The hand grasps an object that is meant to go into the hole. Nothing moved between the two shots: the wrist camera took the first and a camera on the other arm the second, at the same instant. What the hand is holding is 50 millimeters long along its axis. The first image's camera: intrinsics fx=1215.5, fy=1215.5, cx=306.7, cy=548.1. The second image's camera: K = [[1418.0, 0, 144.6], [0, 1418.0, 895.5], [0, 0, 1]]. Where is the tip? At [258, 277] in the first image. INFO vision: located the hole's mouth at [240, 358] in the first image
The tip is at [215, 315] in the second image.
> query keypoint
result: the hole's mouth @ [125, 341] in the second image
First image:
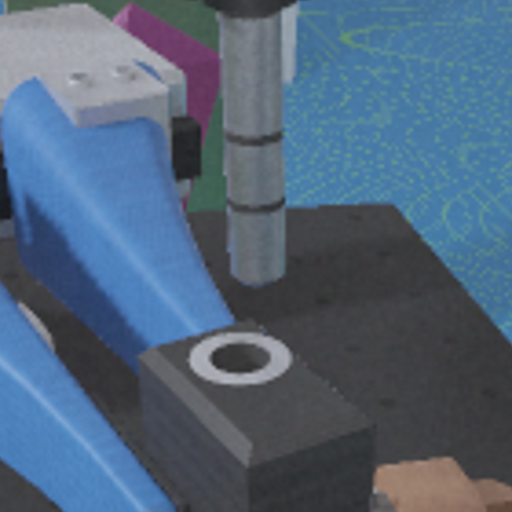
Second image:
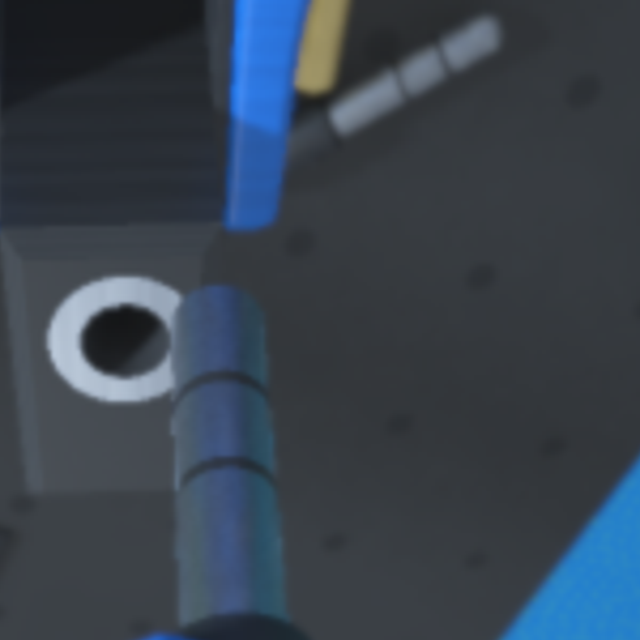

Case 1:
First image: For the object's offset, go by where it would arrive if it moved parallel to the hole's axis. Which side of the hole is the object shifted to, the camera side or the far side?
The far side, 8.8 mm.
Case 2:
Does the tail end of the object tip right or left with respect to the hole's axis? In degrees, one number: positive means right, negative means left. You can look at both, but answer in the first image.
-1
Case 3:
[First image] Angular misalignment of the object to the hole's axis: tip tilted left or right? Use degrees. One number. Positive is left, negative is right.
-1
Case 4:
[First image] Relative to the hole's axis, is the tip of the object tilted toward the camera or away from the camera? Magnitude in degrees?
0 degrees
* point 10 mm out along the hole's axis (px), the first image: [238, 276]
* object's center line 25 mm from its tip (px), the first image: [251, 52]
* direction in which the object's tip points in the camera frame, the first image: [0.00, 0.77, 0.63]
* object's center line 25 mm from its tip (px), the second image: [232, 598]
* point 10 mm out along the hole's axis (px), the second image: [128, 439]
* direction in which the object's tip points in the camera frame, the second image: [-0.02, -0.88, 0.48]
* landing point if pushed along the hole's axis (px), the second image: [211, 262]
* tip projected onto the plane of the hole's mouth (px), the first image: [258, 319]
